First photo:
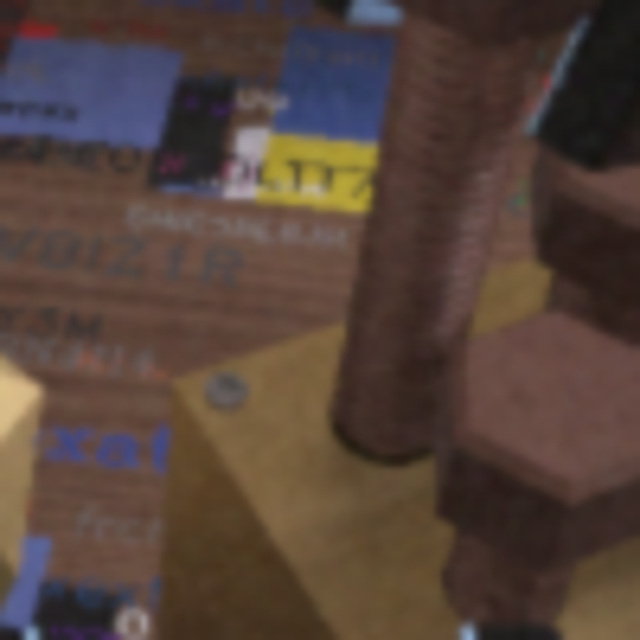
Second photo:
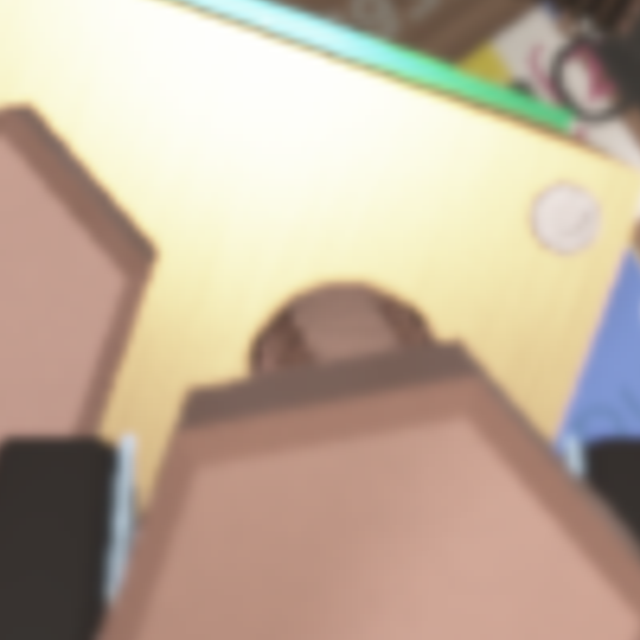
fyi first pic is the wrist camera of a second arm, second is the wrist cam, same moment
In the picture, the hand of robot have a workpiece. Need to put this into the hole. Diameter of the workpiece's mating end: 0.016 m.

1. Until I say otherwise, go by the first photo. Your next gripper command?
It's lined up and straight, so push it straight in.
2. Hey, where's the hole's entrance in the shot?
(388, 419)
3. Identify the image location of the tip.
(389, 412)
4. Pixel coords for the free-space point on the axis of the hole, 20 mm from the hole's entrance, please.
(408, 317)
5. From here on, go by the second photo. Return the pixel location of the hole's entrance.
(344, 373)
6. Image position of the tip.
(344, 376)
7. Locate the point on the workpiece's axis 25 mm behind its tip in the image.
(350, 430)
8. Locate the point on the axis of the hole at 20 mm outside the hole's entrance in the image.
(351, 414)
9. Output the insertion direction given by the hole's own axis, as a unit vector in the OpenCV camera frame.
[0.00, -0.08, 1.00]
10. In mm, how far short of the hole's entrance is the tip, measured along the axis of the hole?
1.5 mm
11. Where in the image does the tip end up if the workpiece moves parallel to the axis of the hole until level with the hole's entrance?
(344, 373)
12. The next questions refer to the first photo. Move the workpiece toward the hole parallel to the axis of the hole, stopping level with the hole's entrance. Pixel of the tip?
(388, 419)
